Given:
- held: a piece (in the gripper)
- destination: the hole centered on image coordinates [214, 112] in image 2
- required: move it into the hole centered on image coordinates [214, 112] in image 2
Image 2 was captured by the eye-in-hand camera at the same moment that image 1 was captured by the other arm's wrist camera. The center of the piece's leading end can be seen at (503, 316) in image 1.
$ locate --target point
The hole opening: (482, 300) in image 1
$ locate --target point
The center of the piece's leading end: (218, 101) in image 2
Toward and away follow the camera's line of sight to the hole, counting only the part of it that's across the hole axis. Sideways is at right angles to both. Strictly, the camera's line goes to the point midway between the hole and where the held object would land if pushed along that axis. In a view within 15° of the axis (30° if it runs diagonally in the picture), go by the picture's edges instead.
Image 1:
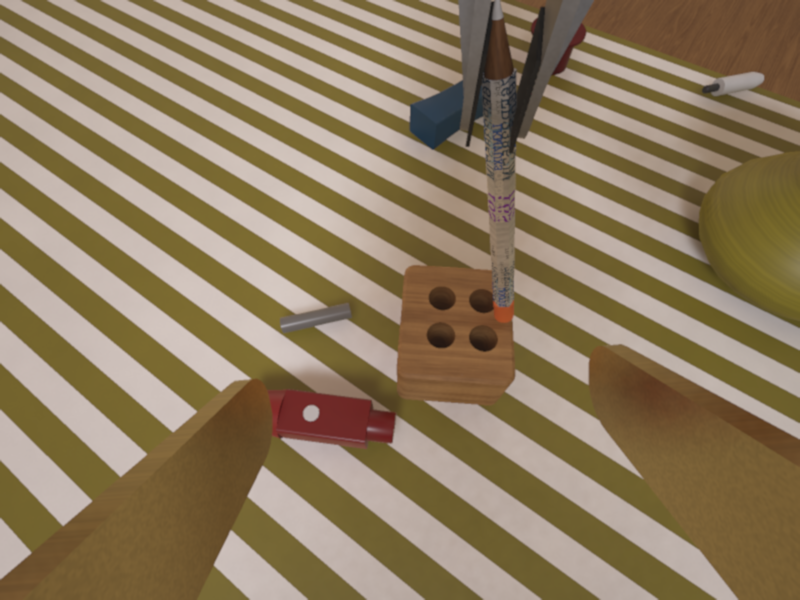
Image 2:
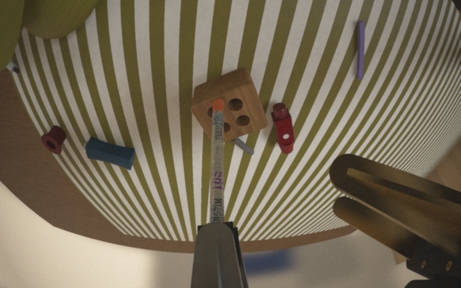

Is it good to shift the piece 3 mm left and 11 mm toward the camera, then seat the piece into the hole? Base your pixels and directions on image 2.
Not yet. That move goes the wrong way. Swing the piece's back end 15 degrees toward the camera, pivoting on its leading end. Move the piece 3 mm left and 11 mm away from the camera. Then guide it straight in.
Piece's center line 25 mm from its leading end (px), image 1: (503, 280)
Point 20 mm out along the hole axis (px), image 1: (491, 278)
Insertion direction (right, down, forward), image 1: [0.00, 0.46, 0.89]
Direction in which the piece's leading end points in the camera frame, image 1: [0.21, 0.58, 0.79]
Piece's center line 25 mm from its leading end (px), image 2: (217, 127)
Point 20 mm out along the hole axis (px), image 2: (214, 128)
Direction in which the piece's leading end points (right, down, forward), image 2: [-0.02, -0.87, 0.49]
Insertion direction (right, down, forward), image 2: [-0.06, -0.72, 0.70]
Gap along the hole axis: 1 mm
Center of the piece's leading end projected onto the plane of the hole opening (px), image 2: (218, 101)
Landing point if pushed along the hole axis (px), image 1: (503, 317)

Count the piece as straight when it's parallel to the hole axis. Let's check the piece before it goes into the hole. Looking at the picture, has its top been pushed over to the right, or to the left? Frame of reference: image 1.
Left

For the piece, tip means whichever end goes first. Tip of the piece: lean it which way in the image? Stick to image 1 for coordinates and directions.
Left
